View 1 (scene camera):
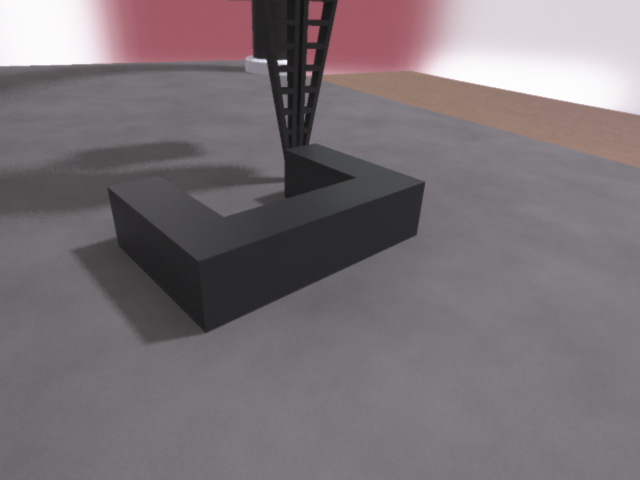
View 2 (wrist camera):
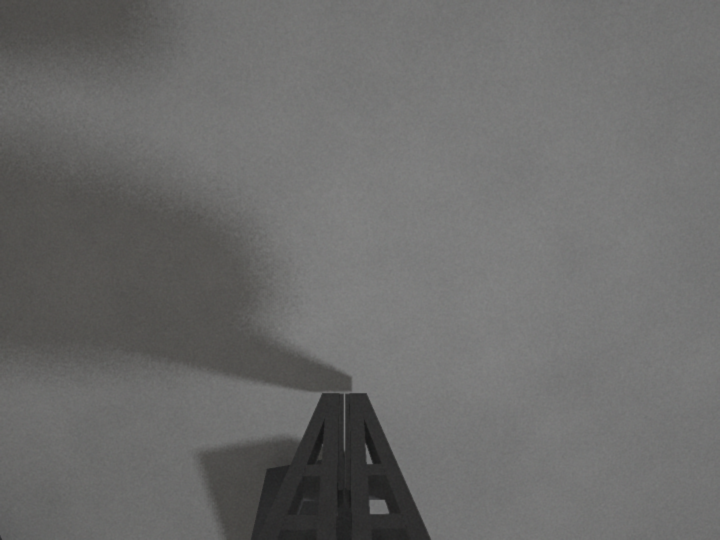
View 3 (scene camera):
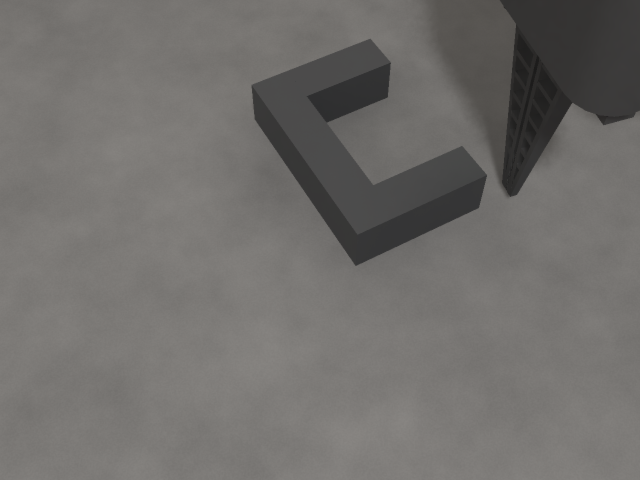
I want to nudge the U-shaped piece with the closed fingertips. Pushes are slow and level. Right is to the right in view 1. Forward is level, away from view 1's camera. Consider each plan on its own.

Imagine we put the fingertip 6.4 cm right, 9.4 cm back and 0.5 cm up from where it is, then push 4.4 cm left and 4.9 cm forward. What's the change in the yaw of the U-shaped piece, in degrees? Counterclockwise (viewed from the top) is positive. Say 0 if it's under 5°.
32

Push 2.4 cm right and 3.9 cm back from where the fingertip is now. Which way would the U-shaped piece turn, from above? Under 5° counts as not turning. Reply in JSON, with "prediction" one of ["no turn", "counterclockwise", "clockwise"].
{"prediction": "clockwise"}

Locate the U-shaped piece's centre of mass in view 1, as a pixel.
(287, 219)
